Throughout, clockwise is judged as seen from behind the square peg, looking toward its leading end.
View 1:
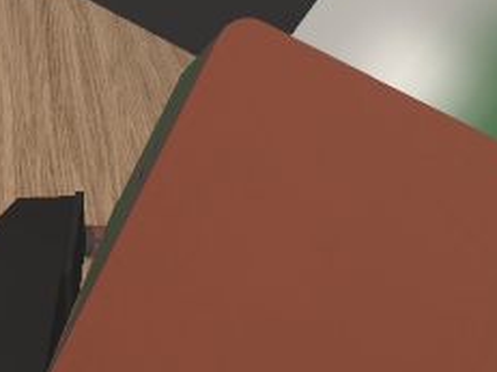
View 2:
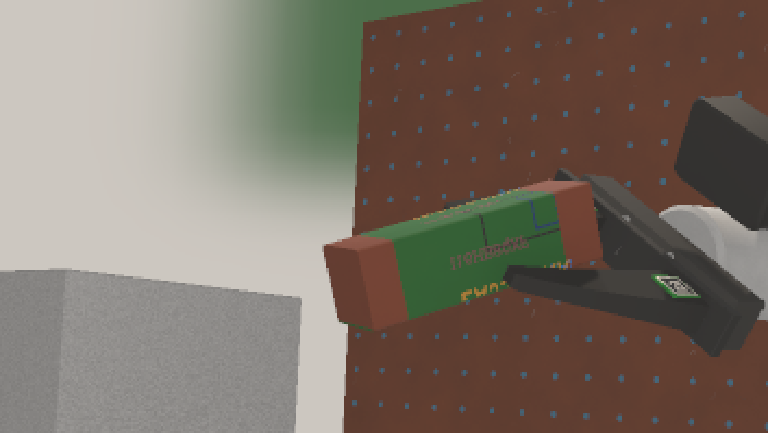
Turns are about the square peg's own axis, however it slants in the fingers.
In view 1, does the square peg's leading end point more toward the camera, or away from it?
away
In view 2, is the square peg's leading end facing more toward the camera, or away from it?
toward
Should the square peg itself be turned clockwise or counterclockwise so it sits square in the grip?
counterclockwise
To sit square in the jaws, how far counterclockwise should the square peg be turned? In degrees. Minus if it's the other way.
29
